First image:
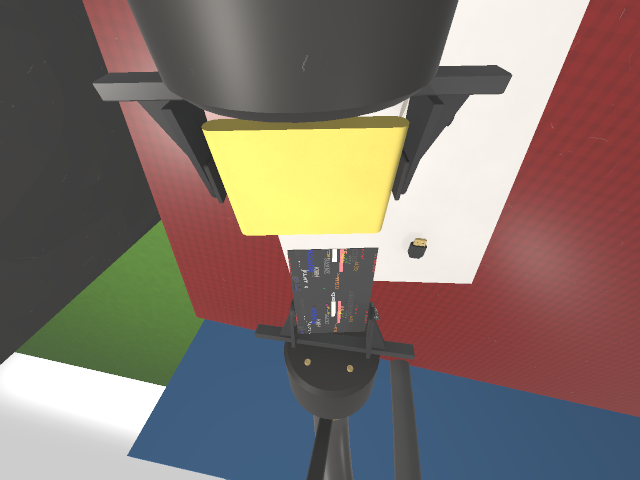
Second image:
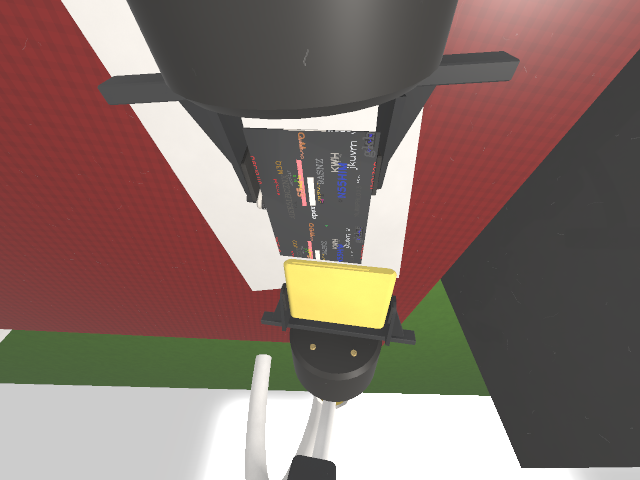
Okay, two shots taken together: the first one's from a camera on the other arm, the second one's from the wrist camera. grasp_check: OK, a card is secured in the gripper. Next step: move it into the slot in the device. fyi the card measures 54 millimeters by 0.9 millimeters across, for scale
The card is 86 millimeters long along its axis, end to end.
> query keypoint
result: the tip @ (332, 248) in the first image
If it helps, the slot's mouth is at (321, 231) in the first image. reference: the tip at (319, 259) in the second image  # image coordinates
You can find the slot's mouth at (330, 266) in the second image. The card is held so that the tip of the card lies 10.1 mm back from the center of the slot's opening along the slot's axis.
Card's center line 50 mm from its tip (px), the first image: (331, 303)
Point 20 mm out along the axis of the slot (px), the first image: (322, 252)
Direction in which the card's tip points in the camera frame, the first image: [-0.02, -0.80, -0.59]
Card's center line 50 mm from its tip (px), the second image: (314, 201)
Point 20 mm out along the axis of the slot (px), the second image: (330, 243)
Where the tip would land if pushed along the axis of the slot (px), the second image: (320, 270)
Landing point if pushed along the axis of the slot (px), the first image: (333, 237)
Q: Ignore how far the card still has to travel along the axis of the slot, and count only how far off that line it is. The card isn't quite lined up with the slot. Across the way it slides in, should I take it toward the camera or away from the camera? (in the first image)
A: away
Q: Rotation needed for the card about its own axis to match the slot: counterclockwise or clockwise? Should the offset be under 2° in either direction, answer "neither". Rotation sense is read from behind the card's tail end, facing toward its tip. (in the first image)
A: neither
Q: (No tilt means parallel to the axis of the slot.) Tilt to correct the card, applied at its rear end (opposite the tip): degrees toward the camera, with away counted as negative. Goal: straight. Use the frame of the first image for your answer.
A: -13°
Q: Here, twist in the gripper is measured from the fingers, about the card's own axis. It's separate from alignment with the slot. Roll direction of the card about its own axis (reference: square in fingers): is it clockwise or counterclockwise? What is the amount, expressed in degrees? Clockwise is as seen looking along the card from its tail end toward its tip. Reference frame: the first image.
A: Clockwise, 10°
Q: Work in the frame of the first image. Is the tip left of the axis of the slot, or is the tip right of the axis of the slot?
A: Right
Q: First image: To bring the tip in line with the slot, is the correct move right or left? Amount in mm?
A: Left, 6.6 mm
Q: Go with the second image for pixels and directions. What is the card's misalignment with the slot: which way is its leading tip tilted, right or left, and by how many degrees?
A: Right, 2 degrees
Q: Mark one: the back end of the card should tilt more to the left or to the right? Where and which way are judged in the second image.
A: right
